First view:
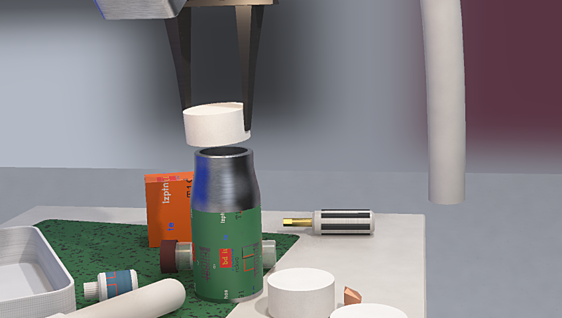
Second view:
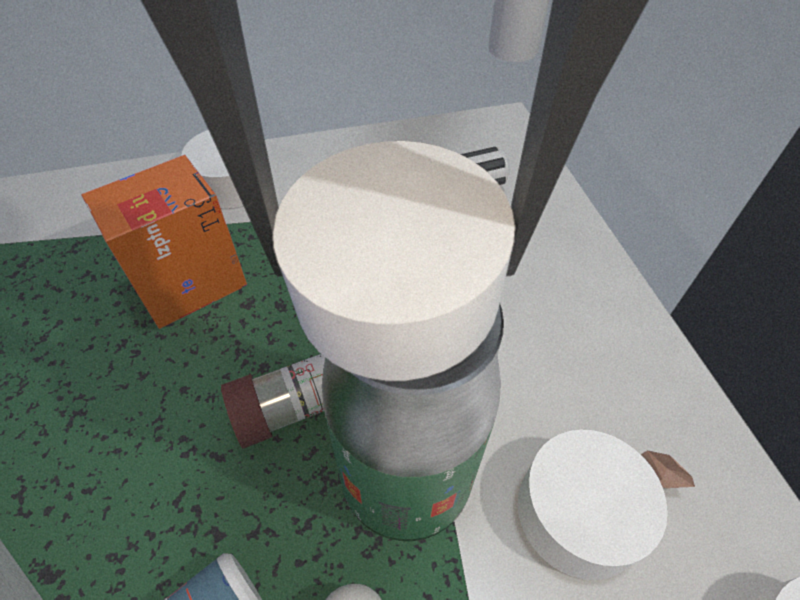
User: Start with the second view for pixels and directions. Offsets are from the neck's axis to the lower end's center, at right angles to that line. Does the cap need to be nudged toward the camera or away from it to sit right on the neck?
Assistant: Toward it
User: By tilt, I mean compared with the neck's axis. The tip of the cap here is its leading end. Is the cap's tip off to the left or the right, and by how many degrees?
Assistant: The right, 2°
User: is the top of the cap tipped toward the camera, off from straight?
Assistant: yes
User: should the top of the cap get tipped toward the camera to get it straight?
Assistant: no
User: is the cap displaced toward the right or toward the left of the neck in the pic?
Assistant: toward the left
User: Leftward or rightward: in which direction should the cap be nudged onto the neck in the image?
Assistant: Rightward
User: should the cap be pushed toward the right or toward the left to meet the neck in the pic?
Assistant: toward the right
